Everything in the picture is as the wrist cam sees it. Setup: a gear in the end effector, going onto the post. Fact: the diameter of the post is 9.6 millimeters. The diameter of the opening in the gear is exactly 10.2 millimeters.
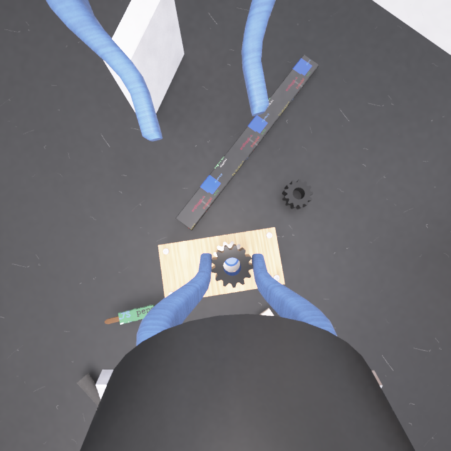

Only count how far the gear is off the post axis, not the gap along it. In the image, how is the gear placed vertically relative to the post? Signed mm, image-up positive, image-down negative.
-3.0 mm
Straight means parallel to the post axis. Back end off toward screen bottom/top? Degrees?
Toward screen bottom, 7°
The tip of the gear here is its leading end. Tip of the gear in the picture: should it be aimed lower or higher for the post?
lower
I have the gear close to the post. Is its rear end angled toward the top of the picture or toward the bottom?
Bottom
